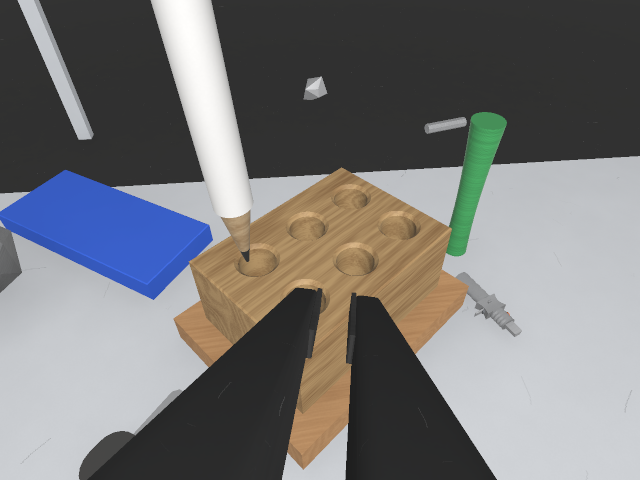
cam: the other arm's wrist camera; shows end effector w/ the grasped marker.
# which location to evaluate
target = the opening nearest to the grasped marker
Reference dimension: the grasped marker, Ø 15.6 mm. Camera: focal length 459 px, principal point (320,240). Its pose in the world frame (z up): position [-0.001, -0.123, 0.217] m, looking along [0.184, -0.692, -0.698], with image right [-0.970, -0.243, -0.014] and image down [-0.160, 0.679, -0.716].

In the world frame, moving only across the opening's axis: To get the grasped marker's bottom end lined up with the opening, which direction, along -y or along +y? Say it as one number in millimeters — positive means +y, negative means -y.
-9
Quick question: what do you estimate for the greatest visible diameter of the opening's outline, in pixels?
39 px
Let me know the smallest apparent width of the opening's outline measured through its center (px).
28 px
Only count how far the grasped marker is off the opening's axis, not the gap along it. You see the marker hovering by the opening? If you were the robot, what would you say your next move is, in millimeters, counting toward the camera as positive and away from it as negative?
-8 mm
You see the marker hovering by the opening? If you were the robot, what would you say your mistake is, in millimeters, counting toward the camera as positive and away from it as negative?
+8 mm
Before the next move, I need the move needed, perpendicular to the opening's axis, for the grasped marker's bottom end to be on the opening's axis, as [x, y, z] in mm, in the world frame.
[0.0, -9.2, 0.0]
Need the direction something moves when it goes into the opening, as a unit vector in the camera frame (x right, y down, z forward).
[0.01, 0.72, 0.70]
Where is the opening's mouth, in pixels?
(257,259)
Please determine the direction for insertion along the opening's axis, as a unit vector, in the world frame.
[0.00, 0.00, -1.00]
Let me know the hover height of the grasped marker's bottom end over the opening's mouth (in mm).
9 mm
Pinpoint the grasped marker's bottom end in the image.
(247,260)
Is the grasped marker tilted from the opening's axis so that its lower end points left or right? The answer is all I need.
Right
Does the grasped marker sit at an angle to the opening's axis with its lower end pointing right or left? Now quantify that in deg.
Right, 3°
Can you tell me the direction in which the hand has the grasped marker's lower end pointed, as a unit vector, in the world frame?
[-0.03, -0.04, -1.00]
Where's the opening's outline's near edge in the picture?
(259,273)
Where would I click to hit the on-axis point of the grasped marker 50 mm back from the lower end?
(224,168)
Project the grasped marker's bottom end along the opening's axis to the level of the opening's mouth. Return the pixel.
(250,274)
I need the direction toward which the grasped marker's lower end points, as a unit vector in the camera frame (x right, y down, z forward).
[0.05, 0.69, 0.72]
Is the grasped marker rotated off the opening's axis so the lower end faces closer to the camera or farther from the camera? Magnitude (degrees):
Farther, 1°
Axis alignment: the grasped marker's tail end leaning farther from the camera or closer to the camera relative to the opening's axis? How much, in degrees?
Closer, 1°
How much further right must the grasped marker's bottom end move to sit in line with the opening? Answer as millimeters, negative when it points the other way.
+4
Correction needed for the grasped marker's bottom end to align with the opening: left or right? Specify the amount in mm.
Right, 4 mm
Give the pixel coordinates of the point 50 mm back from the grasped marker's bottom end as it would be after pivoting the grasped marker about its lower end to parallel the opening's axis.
(230,165)
